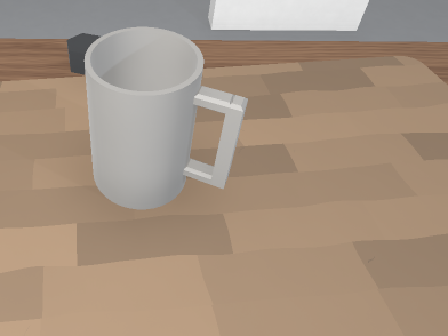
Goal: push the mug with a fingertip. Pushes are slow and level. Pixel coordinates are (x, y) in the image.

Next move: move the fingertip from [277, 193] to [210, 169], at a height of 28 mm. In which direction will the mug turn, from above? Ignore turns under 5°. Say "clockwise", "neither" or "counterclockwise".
neither
